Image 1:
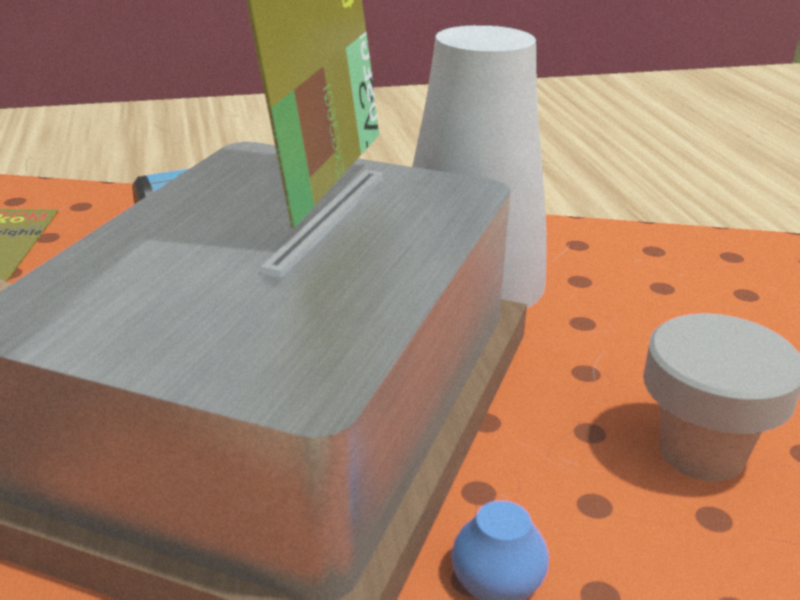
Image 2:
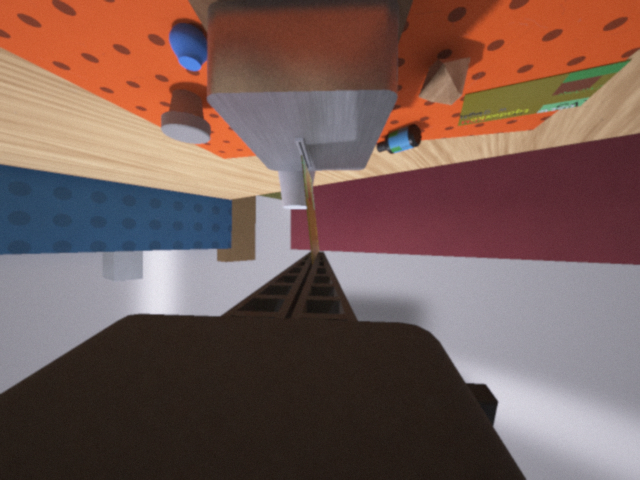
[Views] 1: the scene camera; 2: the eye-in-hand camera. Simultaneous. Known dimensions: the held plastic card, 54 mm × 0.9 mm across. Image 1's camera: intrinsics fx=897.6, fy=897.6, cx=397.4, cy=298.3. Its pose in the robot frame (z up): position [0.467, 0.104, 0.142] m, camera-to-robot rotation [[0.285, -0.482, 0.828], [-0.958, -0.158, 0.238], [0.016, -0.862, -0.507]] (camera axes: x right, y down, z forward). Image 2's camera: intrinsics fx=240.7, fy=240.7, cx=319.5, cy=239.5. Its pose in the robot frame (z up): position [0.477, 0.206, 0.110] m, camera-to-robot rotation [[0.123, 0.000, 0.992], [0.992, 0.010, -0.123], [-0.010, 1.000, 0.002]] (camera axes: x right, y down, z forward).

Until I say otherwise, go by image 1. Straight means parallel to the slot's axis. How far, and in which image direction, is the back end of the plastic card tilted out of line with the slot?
8° to the left
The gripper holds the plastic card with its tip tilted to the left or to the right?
The tip is tilted to the right.
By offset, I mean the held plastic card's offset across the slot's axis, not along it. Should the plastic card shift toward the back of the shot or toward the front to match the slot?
Toward the front
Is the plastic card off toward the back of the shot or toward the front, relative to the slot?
Toward the back
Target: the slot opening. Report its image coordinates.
[328, 214]
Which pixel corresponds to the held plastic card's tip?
[339, 177]
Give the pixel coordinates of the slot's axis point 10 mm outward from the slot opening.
[327, 175]
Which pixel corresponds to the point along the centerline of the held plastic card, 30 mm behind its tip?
[319, 54]
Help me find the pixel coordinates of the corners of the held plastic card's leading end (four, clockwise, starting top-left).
[374, 137], [377, 137], [297, 225], [293, 225]
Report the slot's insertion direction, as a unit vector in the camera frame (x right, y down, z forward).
[-0.02, 0.86, 0.51]
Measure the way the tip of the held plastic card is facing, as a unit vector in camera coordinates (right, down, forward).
[0.11, 0.85, 0.51]
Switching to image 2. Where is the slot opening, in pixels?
[304, 157]
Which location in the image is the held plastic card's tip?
[307, 169]
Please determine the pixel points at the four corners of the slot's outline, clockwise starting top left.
[298, 142], [300, 142], [309, 168], [307, 168]
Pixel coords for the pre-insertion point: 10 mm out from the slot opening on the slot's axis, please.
[304, 171]
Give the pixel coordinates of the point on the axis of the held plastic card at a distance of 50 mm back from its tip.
[314, 234]
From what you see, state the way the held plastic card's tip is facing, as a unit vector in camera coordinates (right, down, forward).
[-0.11, -0.99, 0.06]
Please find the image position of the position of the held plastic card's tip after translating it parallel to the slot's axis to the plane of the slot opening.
[307, 161]
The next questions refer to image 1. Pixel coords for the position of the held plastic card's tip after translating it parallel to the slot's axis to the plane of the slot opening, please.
[340, 199]
